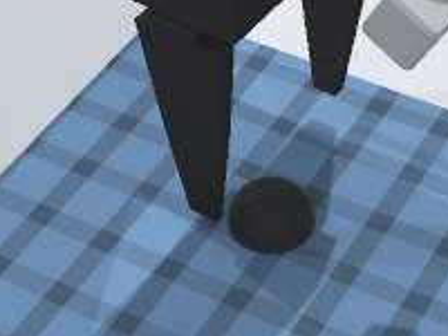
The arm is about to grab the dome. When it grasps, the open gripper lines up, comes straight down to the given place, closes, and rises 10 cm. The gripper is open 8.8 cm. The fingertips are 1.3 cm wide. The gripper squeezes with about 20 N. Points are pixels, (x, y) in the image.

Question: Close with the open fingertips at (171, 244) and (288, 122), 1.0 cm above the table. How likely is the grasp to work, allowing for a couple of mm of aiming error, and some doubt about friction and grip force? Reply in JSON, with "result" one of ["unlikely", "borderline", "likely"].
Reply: {"result": "unlikely"}
